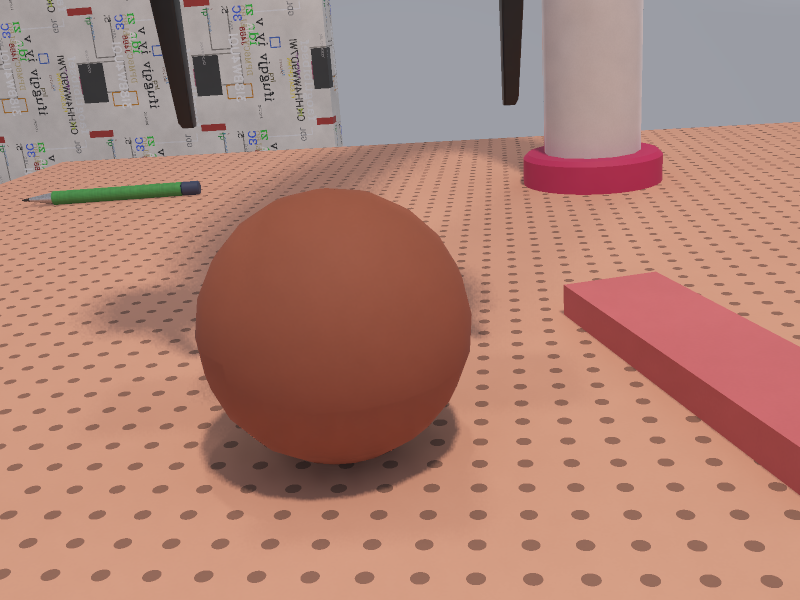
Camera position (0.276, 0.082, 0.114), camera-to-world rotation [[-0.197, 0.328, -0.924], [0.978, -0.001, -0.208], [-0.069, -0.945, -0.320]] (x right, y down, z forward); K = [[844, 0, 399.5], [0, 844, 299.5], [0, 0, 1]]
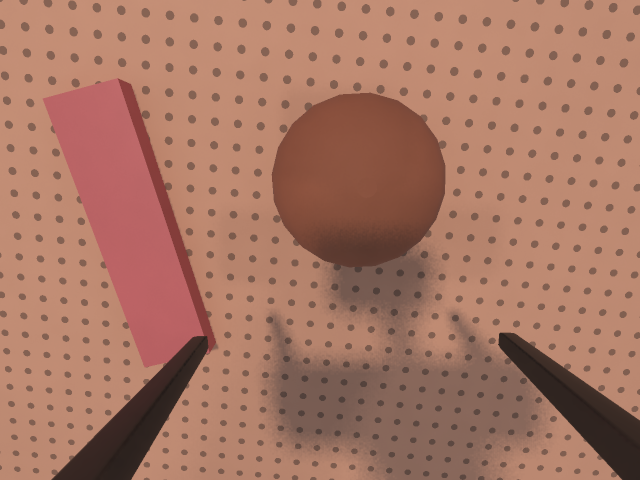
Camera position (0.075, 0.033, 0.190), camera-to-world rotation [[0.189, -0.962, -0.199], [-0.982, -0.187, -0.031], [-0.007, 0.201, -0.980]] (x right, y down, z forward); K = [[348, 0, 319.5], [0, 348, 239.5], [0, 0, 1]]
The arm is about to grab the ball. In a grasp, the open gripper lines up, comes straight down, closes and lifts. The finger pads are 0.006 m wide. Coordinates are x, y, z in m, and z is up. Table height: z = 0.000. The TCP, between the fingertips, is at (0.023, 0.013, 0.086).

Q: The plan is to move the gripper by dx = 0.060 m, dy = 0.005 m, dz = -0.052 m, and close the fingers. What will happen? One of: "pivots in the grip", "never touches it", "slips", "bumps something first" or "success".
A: success

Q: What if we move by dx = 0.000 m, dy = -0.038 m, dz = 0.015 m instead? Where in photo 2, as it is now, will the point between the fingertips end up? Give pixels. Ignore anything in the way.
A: (487, 389)

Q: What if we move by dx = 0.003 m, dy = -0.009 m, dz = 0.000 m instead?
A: (382, 336)
